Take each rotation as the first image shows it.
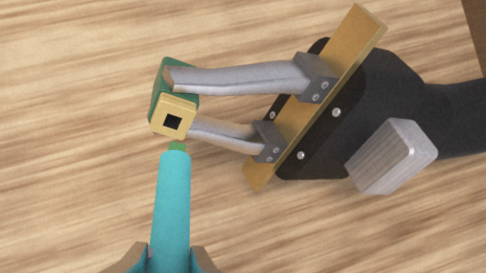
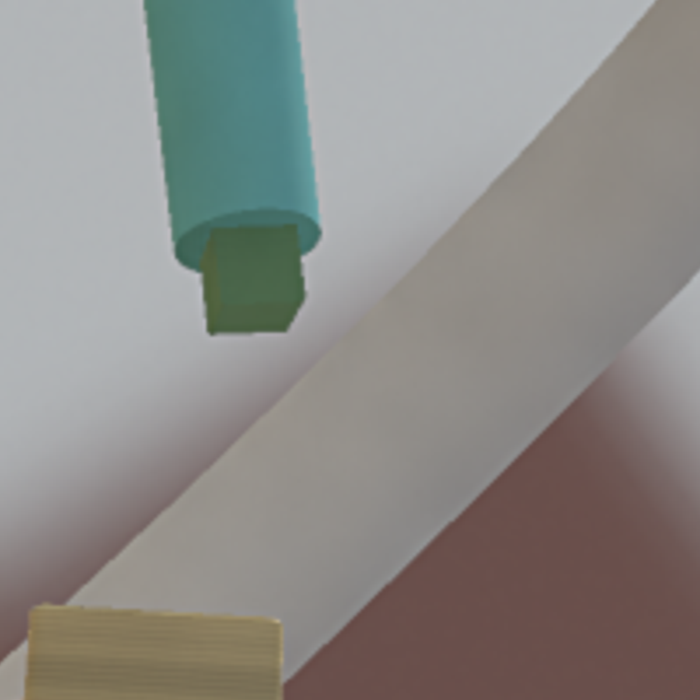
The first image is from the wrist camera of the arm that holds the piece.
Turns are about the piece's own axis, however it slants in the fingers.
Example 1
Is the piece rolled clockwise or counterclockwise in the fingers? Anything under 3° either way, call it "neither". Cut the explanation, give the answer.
clockwise
